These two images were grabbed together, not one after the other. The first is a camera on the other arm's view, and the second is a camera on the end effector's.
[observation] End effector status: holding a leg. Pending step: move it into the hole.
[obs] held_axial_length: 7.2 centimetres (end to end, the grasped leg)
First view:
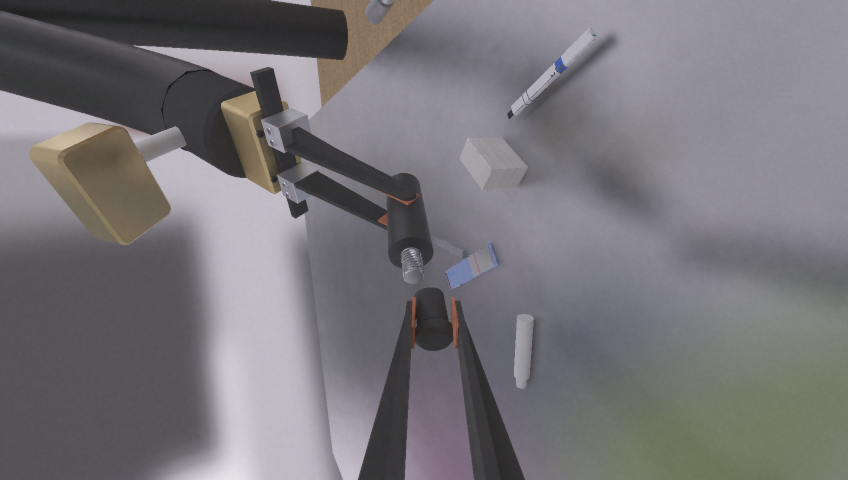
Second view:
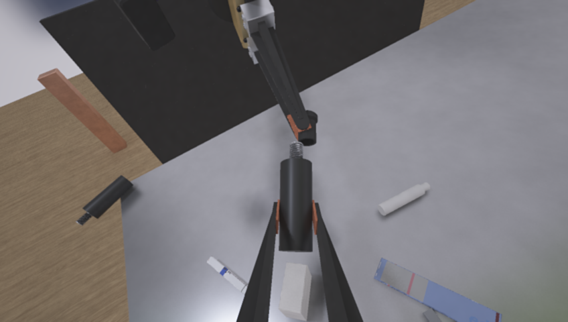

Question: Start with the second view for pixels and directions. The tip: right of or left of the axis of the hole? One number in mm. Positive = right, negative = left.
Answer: -8.0

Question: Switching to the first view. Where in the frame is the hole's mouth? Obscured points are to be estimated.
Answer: [428, 297]

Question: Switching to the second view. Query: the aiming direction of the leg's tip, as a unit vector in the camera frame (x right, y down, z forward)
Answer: [0.03, -0.92, 0.39]

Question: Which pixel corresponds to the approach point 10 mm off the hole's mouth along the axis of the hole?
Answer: [307, 154]

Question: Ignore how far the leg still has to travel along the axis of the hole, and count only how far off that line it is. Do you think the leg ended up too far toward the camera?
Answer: Yes

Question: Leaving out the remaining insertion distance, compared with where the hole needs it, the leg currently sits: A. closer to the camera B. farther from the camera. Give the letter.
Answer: A

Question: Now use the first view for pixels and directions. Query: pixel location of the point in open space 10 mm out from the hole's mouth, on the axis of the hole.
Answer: [426, 280]

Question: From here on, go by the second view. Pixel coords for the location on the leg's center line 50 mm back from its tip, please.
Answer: [295, 214]

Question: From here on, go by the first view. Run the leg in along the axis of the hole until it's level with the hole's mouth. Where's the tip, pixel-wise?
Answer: [414, 286]

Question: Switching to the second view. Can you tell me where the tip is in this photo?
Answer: [296, 144]

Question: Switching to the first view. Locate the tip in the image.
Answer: [413, 277]

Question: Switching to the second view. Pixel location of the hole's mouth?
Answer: [307, 142]

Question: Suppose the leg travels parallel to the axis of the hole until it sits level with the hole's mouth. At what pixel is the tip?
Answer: [296, 137]

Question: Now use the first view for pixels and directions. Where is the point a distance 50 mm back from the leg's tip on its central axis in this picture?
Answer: [405, 209]

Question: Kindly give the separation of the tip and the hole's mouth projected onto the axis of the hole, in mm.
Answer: 5.3 mm
